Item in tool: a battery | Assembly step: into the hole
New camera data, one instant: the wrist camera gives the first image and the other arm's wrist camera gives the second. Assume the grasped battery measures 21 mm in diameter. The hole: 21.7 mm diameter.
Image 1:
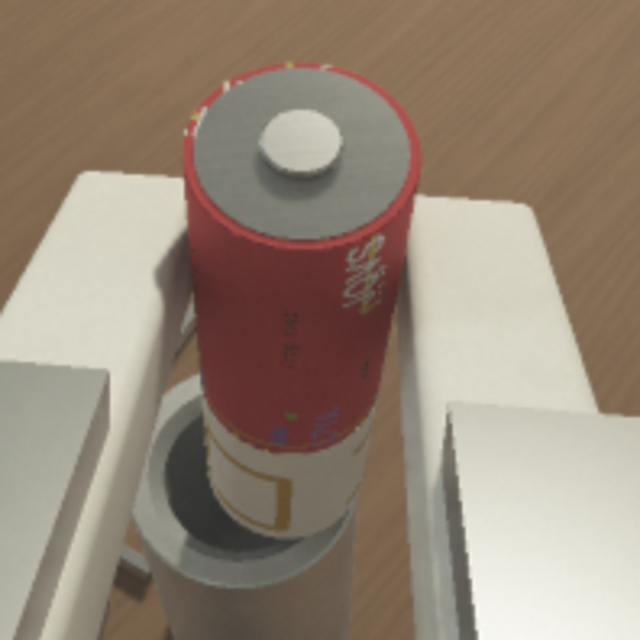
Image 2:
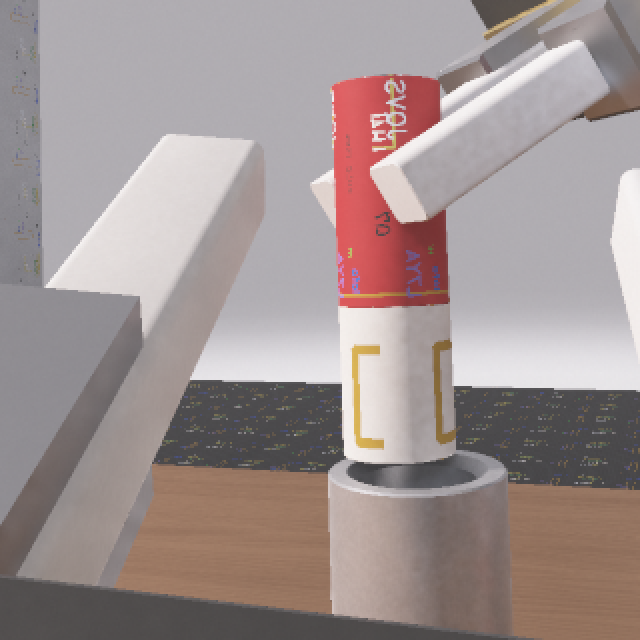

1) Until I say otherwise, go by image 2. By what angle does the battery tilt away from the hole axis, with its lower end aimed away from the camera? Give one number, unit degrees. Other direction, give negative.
-3
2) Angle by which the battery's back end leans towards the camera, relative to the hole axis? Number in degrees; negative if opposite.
-3
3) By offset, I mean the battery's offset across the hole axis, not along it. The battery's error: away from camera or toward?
Away from the camera.
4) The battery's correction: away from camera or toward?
Toward the camera.
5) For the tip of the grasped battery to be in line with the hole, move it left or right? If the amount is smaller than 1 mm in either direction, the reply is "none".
Right
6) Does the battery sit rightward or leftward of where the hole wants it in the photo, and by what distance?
Leftward, 3.0 mm
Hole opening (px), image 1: [240, 469]
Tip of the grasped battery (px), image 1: [284, 463]
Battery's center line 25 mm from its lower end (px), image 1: [289, 380]
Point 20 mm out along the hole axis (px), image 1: [231, 404]
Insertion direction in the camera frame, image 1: [0.08, 0.59, 0.80]
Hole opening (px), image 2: [417, 468]
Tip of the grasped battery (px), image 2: [400, 453]
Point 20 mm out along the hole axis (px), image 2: [413, 357]
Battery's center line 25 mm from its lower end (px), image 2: [394, 318]
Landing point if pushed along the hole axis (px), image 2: [400, 461]
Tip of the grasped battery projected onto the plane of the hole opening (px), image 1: [285, 468]
